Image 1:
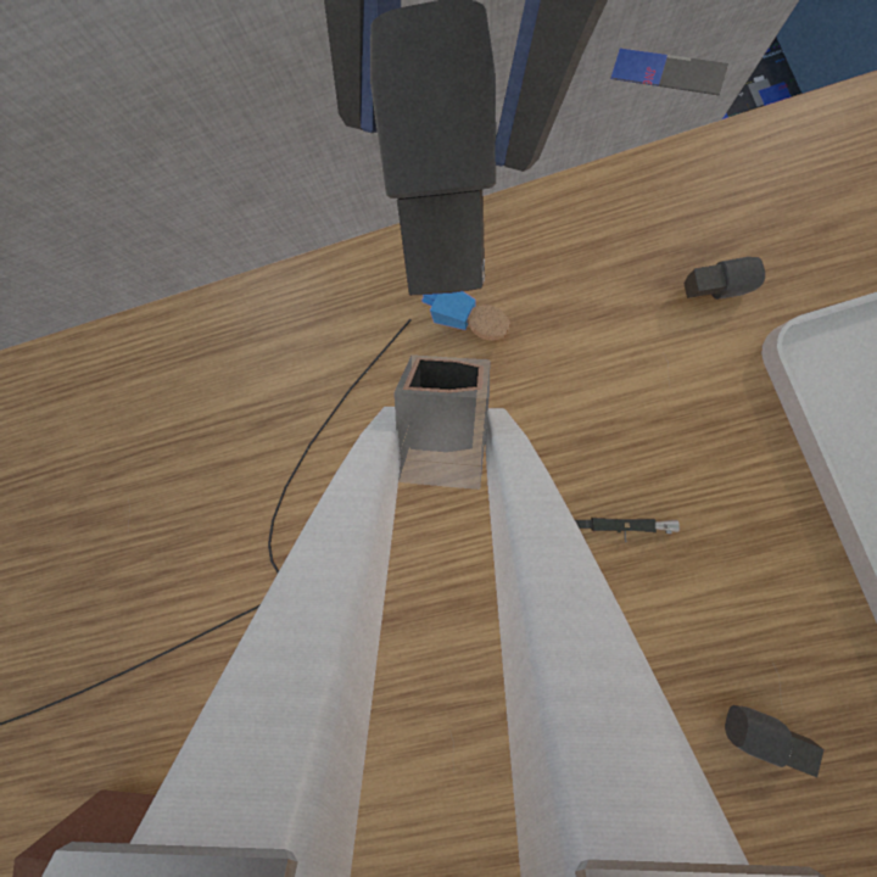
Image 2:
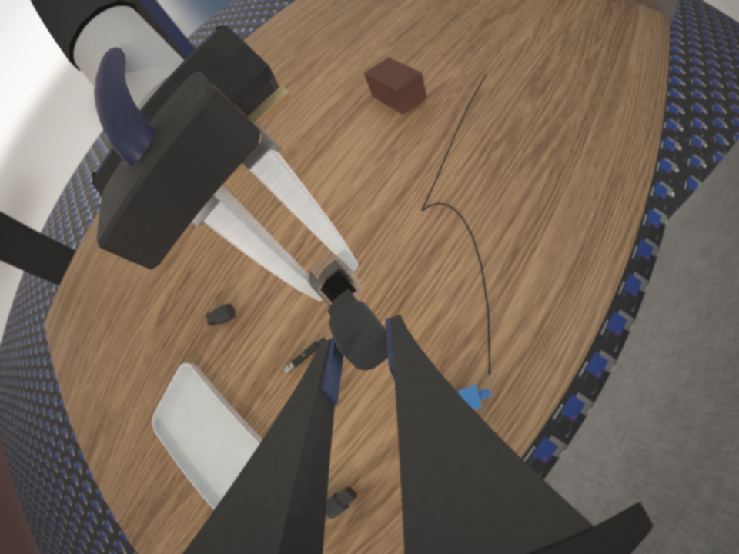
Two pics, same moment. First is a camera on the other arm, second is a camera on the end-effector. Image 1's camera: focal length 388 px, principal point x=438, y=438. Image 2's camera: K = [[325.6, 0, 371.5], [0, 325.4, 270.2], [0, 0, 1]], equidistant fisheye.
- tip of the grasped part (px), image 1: x=449, y=285
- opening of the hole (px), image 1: x=446, y=374
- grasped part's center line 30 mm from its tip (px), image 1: x=435, y=86
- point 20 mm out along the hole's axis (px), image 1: x=449, y=278
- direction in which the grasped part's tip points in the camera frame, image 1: [0.09, 0.84, 0.54]
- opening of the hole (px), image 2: x=337, y=288
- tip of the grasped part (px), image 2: x=345, y=308
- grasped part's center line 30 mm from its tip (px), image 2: x=363, y=340
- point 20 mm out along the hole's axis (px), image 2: x=342, y=306
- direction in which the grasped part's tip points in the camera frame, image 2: [-0.30, -0.30, 0.91]
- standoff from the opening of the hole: 18.2 mm
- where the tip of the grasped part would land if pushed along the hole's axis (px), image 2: x=340, y=292
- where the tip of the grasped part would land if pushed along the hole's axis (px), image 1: x=446, y=369

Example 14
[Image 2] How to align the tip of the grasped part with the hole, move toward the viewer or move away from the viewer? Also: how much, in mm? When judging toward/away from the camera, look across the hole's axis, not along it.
toward, 2.4 mm

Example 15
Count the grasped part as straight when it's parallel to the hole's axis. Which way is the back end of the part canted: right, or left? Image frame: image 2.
It's canted right.

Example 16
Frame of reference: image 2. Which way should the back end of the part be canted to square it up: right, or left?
It should be canted left.

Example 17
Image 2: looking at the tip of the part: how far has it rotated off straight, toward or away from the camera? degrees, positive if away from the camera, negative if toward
+2°

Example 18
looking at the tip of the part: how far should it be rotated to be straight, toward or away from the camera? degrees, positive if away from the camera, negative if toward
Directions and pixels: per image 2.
-2°

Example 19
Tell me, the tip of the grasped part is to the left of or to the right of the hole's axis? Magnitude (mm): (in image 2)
right, 1.2 mm

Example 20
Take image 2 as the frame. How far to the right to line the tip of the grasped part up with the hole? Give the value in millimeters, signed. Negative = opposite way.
-1.2
